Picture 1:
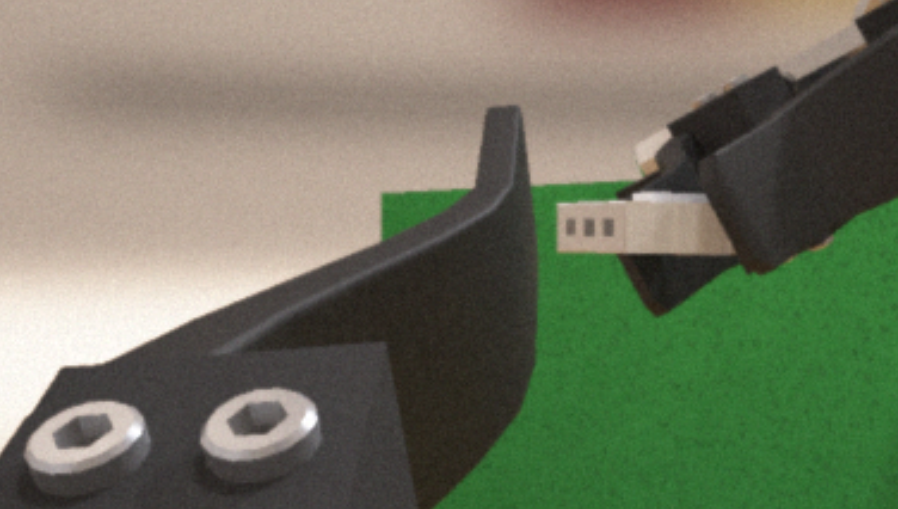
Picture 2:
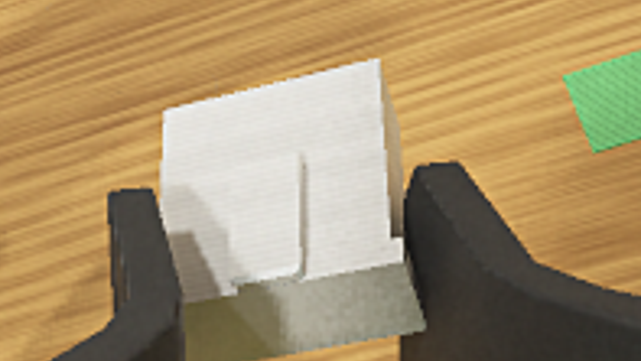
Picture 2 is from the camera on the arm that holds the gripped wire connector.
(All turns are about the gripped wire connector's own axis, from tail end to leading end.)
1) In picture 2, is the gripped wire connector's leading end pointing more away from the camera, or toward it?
away
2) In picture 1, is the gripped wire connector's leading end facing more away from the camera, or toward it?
toward
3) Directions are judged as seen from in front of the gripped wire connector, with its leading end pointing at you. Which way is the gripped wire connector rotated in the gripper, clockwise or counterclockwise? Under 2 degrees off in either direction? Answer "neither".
clockwise
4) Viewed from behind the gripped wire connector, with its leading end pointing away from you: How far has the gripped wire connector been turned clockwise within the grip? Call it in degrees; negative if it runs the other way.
-20
